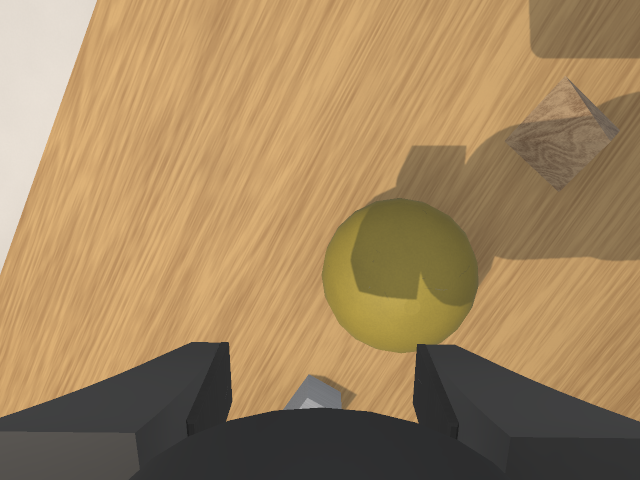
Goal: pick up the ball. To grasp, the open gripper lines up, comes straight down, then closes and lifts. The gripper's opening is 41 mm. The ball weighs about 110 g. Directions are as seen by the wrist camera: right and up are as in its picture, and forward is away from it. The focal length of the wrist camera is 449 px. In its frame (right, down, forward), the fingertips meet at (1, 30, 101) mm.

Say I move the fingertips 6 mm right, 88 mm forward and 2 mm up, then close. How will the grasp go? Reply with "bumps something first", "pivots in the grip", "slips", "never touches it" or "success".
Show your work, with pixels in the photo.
Open fingertips: (287, 304) and (385, 305)
Their height above the table: 59 mm
Way in: a finger hits the ball at (403, 306).
Answer: bumps something first
